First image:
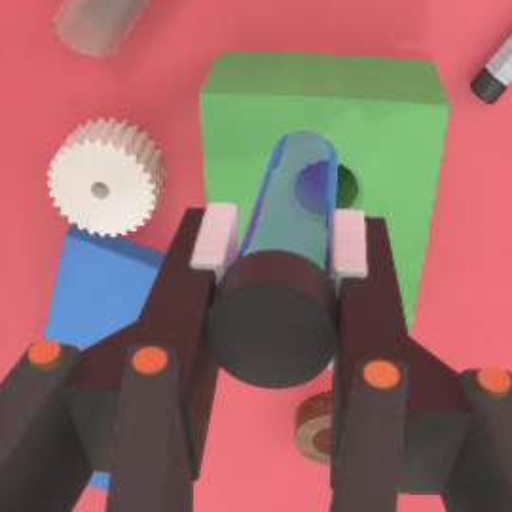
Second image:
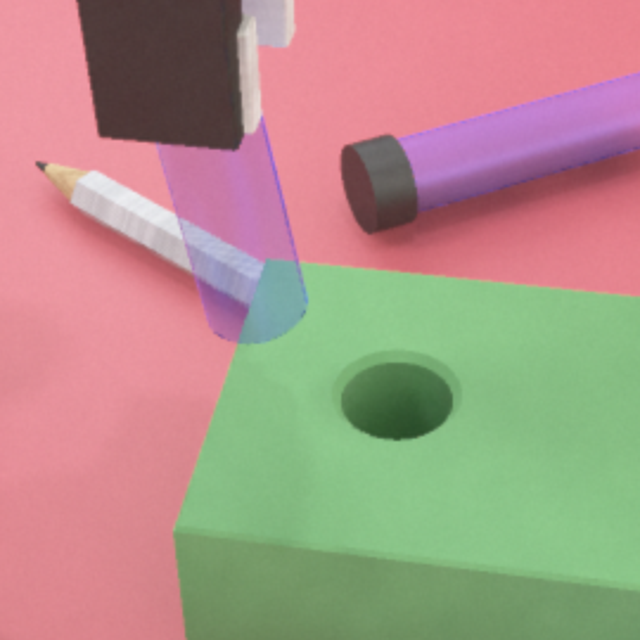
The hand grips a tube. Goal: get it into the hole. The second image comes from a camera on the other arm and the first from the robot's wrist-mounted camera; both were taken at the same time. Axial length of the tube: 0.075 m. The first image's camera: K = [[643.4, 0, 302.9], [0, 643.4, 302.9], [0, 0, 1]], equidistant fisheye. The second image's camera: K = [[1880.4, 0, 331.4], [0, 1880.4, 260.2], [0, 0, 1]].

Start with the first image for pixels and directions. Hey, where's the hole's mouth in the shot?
(325, 192)
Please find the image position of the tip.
(304, 161)
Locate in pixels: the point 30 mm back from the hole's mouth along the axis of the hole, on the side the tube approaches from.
(323, 253)
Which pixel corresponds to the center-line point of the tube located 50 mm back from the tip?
(285, 258)
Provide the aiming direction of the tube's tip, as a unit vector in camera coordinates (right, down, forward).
[0.07, -0.55, 0.83]
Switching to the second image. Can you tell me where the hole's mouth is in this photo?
(396, 393)
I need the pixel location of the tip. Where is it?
(258, 312)
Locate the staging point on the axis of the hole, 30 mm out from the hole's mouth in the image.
(395, 260)
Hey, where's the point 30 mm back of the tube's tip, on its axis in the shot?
(220, 169)
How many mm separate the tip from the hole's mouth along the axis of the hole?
21 mm
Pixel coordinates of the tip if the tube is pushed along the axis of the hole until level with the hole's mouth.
(264, 403)
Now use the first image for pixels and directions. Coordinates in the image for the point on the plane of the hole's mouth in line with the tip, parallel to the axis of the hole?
(307, 125)
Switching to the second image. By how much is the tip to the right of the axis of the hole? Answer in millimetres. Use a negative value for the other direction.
-23
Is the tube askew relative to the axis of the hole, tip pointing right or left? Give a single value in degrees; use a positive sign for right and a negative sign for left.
8
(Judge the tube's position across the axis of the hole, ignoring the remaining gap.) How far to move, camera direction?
1 mm away from the camera.
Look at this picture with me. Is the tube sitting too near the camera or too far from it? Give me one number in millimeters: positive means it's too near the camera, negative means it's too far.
+1 mm
